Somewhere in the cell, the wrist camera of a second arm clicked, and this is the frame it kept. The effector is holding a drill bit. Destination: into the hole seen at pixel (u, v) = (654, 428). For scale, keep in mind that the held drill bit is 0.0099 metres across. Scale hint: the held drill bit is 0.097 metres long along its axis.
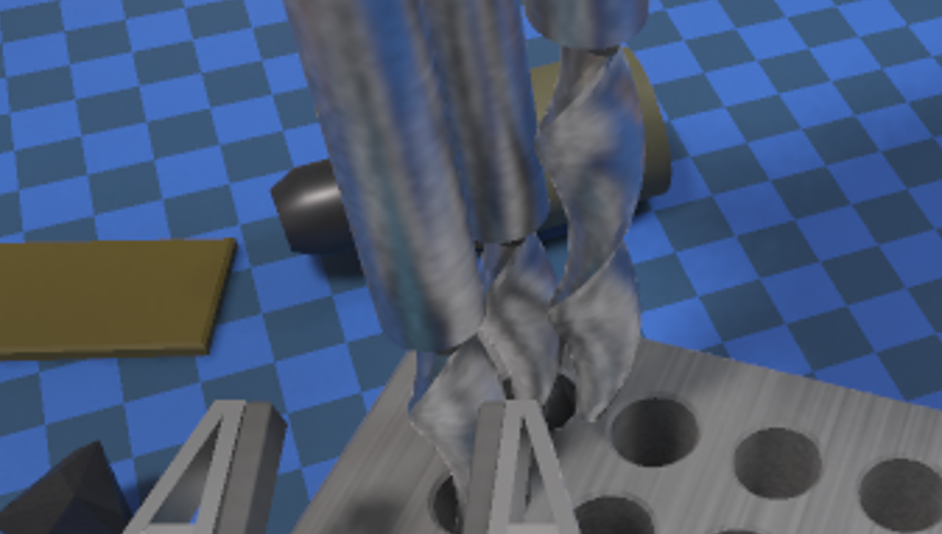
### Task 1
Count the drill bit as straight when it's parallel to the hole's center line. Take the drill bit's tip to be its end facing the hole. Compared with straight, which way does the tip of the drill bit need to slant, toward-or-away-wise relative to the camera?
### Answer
Toward the camera

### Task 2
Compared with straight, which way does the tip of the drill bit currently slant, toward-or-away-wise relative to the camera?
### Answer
Away from the camera

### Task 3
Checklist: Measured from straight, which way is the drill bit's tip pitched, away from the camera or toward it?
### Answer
The tip is pitched 6.1° away from the camera.

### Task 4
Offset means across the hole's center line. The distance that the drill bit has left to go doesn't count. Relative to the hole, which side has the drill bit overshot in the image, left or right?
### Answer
Left

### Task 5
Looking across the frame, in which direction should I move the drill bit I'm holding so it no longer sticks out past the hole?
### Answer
To the right.

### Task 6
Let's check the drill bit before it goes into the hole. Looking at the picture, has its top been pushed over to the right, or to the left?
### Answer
Right

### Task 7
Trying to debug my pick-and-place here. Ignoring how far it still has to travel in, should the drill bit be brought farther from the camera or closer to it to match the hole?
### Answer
Closer

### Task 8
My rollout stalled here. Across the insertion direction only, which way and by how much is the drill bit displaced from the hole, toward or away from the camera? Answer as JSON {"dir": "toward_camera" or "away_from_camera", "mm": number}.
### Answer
{"dir": "away_from_camera", "mm": 2.1}

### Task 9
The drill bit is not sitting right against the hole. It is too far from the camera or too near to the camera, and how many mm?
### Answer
Too far from the camera, by 2.1 mm.
